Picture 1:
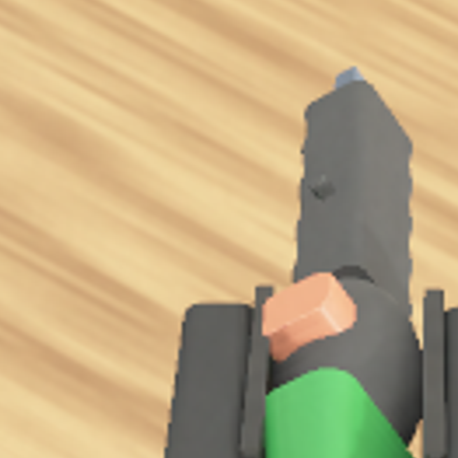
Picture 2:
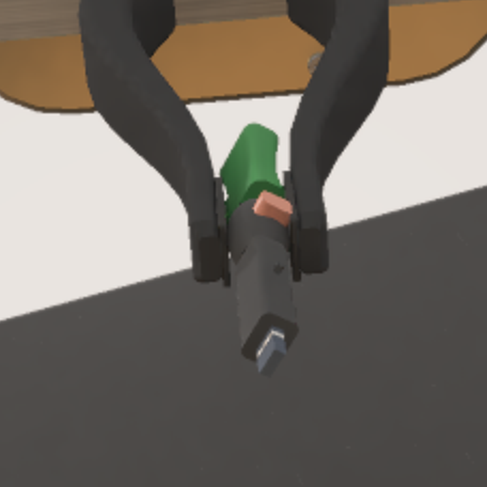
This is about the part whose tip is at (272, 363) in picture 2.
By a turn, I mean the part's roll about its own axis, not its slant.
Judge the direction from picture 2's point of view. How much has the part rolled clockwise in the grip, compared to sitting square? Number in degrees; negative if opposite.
32

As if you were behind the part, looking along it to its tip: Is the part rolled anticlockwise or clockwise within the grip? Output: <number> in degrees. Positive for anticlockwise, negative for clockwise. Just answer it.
32

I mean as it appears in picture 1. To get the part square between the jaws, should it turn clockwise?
yes
